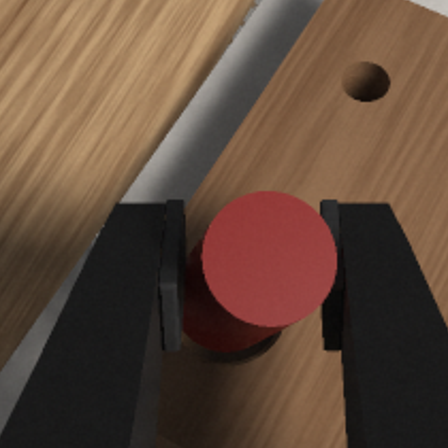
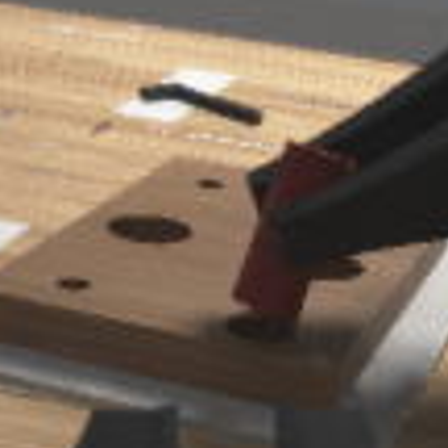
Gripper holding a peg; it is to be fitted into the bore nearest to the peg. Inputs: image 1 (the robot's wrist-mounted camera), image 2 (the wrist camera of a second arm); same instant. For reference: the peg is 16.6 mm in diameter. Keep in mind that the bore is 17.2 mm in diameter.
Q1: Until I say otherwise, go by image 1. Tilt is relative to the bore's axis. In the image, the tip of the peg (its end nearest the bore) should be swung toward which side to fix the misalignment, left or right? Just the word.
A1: right
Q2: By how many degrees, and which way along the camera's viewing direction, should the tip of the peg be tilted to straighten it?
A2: 17° toward the camera
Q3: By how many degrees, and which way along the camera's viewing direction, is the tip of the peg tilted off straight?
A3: 17° away from the camera
